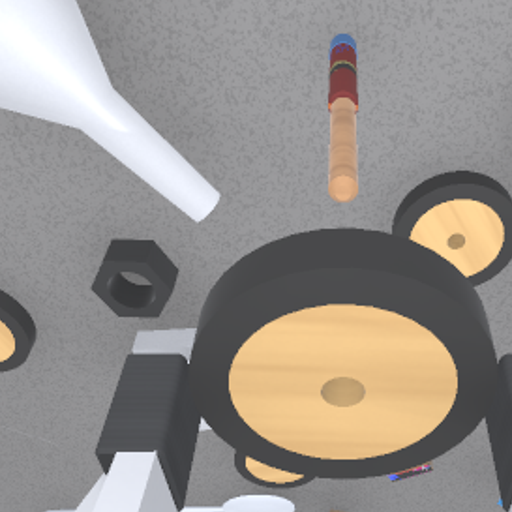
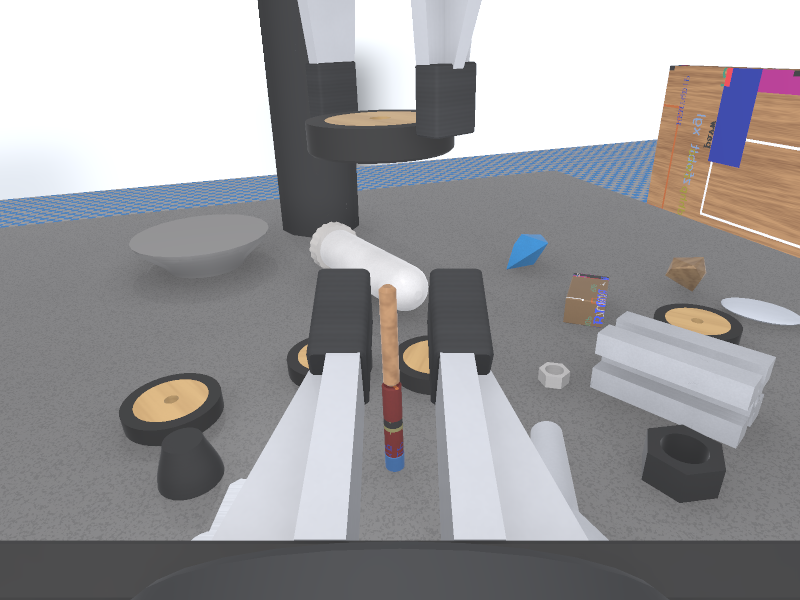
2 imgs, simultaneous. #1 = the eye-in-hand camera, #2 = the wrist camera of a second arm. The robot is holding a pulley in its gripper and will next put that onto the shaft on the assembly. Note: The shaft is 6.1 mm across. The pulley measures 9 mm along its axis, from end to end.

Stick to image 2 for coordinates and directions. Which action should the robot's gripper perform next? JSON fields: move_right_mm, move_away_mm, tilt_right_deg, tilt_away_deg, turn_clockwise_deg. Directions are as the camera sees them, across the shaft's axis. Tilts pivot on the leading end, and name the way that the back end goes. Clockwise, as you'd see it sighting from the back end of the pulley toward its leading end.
{"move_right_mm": 0.0, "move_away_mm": 0.0, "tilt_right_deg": 0, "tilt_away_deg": 0, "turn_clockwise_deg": 0}
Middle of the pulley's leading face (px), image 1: [343, 348]
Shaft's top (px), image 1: [343, 193]
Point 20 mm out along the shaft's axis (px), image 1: [343, 251]
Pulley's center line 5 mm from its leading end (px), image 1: [343, 371]
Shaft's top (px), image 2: [387, 286]
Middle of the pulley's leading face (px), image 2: [381, 149]
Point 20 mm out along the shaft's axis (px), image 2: [384, 229]
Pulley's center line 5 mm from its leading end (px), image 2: [380, 132]
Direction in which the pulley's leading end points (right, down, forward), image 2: [0.03, 0.90, 0.43]
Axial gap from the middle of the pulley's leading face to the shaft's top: 45.1 mm
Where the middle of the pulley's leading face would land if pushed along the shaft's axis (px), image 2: [387, 286]
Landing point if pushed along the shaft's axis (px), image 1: [343, 193]

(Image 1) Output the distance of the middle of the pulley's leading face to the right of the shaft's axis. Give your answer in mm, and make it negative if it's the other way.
0.0
